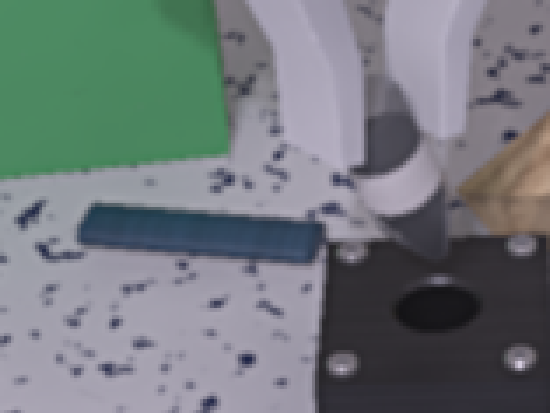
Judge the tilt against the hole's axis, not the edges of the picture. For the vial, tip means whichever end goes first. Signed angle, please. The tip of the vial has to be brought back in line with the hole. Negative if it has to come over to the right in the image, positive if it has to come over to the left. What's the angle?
15°
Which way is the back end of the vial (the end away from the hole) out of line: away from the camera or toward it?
Toward it
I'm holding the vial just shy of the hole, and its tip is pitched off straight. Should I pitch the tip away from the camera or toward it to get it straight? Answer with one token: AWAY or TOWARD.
TOWARD
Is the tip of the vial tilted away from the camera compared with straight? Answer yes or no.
yes
